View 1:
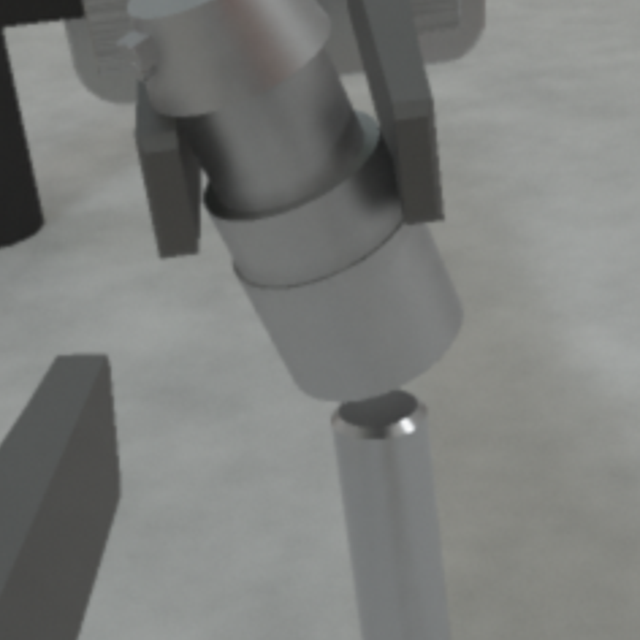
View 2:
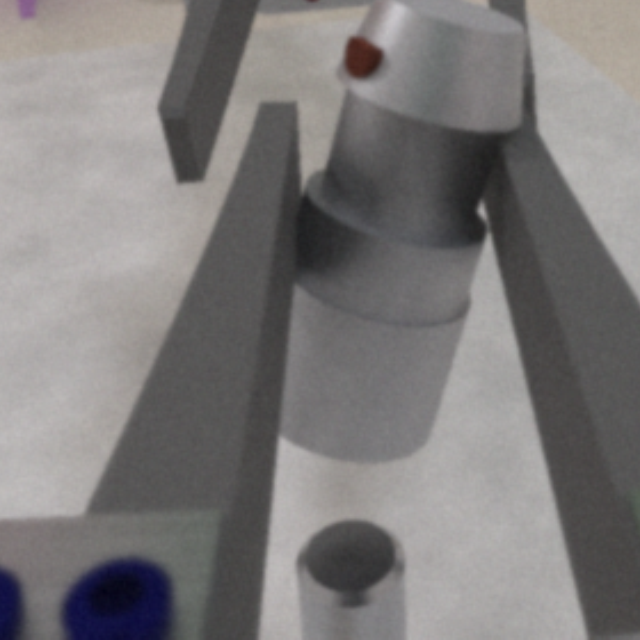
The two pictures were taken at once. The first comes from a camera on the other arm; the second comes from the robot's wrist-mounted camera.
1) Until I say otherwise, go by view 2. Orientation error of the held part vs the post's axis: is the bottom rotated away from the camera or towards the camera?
Towards
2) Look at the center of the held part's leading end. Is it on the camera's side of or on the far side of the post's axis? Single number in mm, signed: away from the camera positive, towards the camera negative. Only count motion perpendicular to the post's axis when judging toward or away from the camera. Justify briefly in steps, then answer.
View 2: bottom at [340, 405], post at [350, 554]
View 1: bottom at [377, 340], post at [378, 407]
Let g be the gap along the axis, d the offset away from view 2's camera, and s the offset to the right in view 2
s ≈ -0.2 mm
In view 2 it looks 17.7 mm out along the axis: 0.68 g + 0.74 d = 17.7
In view 1 it looks 8.8 mm out along the axis: 0.88 g - 0.48 d - 0.04 s = 8.8
Solving: g = 15.3 mm, d = 9.8 mm
=> 9.8
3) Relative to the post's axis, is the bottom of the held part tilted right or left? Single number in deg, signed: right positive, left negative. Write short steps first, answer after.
Bottom at [340, 405]
50 mm back along its center line: [444, 37]
If it were straight, that would be at [321, 42]
The difference has a component of 126.6 px right
At about 8.83 px/mm, that's 126.6 / 8.83 = 14.3 mm
Its rear end leans asin(14.3 / 50) = 17° that way, so its bottom points left
=> -17
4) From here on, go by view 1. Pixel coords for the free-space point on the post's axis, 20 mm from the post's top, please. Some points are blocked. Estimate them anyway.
[362, 279]
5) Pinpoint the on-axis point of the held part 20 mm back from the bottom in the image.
[317, 218]
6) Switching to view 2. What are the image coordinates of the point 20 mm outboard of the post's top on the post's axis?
[343, 430]
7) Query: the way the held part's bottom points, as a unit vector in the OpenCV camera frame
[-0.26, 0.93, 0.25]
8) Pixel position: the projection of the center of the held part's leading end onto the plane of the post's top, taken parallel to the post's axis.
[345, 495]
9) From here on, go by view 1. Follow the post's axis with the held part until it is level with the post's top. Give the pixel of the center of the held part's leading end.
[389, 441]
